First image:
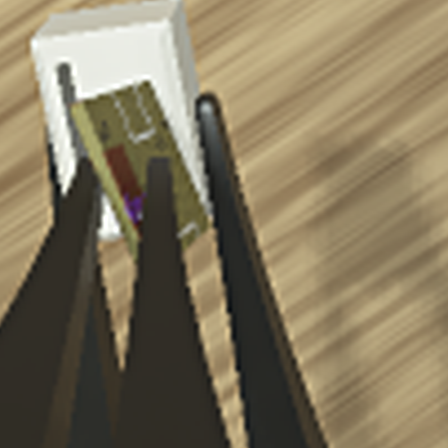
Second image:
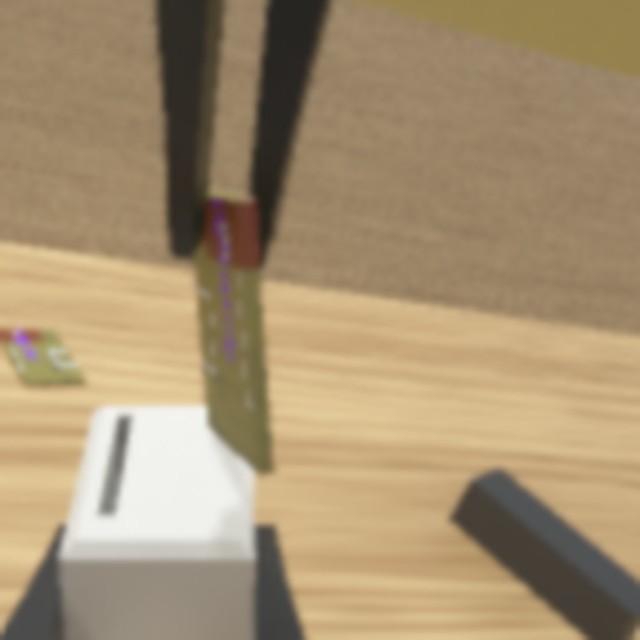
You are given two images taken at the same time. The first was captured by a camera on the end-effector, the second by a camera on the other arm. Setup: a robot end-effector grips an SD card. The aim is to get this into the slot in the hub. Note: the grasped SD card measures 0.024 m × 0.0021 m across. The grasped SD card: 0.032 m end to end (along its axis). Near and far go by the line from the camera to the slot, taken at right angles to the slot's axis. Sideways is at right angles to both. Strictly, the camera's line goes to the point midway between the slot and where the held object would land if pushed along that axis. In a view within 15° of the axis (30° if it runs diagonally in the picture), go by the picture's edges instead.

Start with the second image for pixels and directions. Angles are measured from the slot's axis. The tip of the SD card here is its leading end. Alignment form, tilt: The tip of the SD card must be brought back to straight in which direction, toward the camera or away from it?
The tip must be brought back 15.4° away from the camera.
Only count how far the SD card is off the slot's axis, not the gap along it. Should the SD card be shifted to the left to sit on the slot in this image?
Yes
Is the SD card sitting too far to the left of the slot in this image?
No
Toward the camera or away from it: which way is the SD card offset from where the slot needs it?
Toward
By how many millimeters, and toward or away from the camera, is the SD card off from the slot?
4.5 mm toward the camera.
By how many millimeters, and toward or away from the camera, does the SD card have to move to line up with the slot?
4.5 mm away from the camera.
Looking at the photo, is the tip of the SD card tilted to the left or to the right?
To the right.
